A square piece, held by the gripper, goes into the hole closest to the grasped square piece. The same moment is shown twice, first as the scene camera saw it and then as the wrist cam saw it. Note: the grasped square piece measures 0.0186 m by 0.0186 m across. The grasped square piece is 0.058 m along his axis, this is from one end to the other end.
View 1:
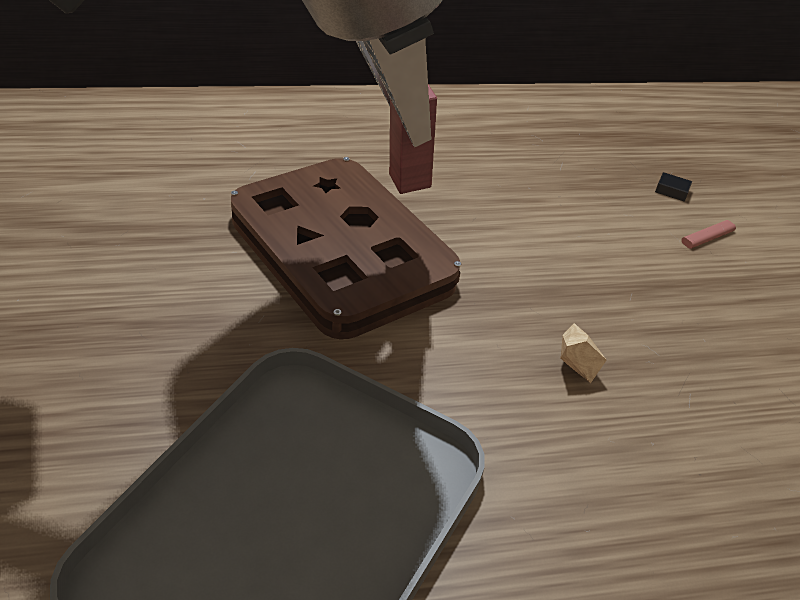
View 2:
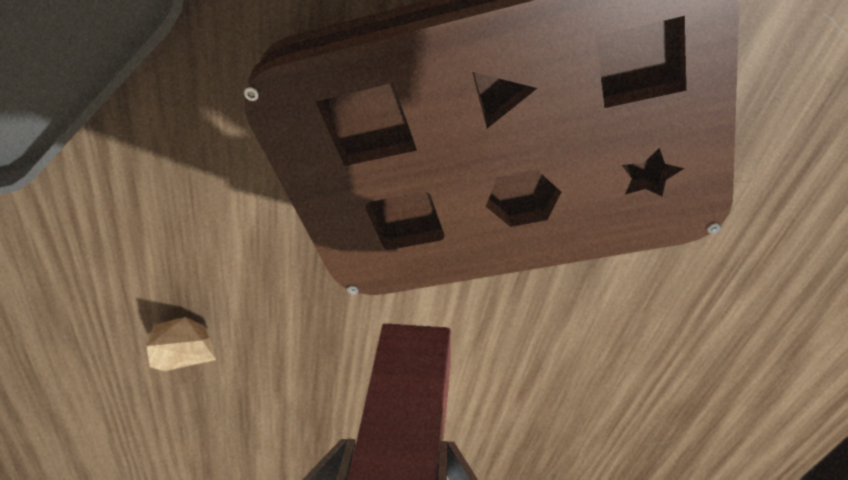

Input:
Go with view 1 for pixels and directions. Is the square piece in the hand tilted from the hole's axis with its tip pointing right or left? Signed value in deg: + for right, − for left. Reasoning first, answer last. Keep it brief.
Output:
Tip at (410, 181)
20 mm back along its center line: (411, 151)
If it were straight, that would be at (413, 149)
The difference has a component of 2.2 px left
At about 1.89 px/mm, that's 2.2 / 1.89 = 1.2 mm
Its rear end leans asin(1.2 / 20) = 3° that way, so its tip points right
=> 3
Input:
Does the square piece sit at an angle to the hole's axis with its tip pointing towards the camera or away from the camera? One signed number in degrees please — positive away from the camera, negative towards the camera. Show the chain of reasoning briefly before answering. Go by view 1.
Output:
If it were straight, the square piece would be seen about 55° from end-on
It's seen about 50° from end-on
Its rear end leans 55 - 50 = 5° towards the camera, so its tip points away from the camera
=> 5
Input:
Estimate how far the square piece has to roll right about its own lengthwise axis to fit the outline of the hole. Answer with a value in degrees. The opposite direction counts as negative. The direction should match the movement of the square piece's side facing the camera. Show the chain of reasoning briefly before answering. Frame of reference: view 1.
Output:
Across its tip, its midline runs from (395, 184) to (424, 177)
Matched to the hole, that would run from (397, 186) to (423, 175)
So it's rolled about 15° left
=> 15
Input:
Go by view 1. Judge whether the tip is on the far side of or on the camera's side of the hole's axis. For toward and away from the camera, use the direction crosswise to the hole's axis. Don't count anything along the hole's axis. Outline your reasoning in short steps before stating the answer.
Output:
View 1: tip at (410, 181), hole at (394, 252)
View 2: tip at (417, 347), hole at (405, 221)
Let g be the gap along the axis, d the offset away from view 1's camera, and s the offset to the right in view 1
s ≈ 4.4 mm
In view 1 it looks 39.3 mm out along the axis: 0.77 g + 0.64 d = 39.3
In view 2 it looks 6.3 mm across the axis (right is positive): 0.95 d - 0.3 s = 6.3
Solving: g = 44.4 mm, d = 8.0 mm
=> far side
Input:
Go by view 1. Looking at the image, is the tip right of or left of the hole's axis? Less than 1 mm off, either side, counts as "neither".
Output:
right
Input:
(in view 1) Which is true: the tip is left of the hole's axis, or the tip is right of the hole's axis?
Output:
right
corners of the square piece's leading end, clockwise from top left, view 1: (390, 174), (419, 168), (430, 187), (400, 194)
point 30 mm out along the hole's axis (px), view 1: (398, 210)
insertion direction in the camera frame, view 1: [-0.08, 0.73, 0.68]
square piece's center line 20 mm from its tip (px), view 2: (408, 405)
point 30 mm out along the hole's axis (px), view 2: (399, 291)
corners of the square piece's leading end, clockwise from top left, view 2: (384, 323), (448, 327), (447, 370), (387, 366)
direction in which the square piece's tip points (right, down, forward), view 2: [0.11, -0.60, 0.79]
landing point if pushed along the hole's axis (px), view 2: (423, 238)
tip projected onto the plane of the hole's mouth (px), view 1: (403, 244)
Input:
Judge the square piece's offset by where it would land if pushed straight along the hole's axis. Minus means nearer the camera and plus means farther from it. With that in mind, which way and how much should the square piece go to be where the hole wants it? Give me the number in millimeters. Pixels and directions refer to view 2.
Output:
-6.7 mm
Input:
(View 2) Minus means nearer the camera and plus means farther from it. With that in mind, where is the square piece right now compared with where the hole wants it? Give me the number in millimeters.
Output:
+6.7 mm
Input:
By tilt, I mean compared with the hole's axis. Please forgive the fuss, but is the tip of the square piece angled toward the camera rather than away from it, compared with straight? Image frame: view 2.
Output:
No
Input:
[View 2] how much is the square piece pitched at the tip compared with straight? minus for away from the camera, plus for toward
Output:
-5°
